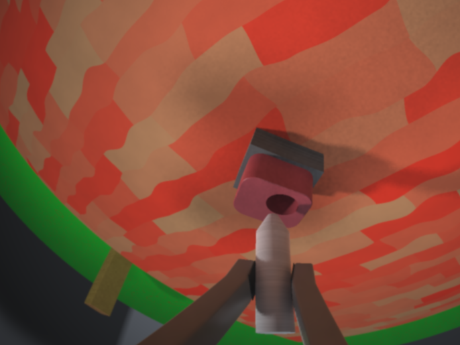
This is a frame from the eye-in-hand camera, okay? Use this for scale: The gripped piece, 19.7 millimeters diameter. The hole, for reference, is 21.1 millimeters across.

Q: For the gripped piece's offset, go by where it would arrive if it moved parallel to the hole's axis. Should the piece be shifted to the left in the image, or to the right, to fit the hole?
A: It should be shifted to the right.

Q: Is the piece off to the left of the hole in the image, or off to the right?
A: It's off to the left.

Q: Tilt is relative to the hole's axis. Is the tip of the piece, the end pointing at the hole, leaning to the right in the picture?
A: No

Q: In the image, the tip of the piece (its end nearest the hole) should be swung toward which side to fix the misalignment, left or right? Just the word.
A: right

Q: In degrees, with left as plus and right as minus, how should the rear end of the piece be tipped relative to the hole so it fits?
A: +8°

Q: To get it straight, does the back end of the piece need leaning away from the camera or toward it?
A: Toward the camera

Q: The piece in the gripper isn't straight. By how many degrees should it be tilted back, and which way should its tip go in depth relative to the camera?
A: 9°, tip away from the camera

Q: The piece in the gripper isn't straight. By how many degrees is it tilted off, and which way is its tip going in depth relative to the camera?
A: 9°, tip toward the camera
